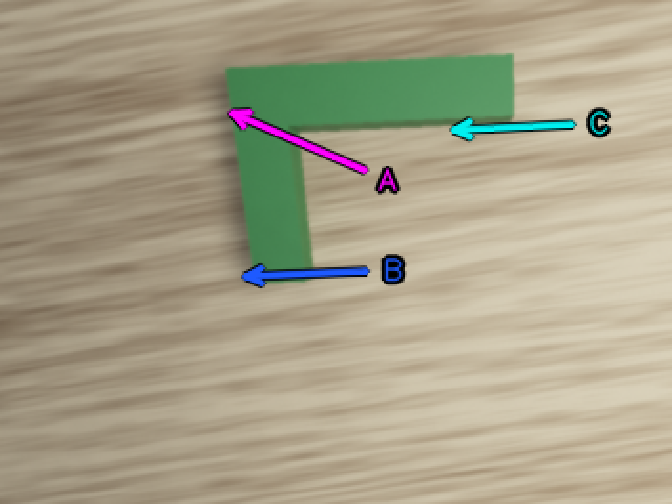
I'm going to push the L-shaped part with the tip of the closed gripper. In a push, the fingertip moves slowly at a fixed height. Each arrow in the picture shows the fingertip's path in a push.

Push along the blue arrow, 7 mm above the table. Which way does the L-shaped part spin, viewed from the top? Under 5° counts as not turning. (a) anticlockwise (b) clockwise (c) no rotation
b
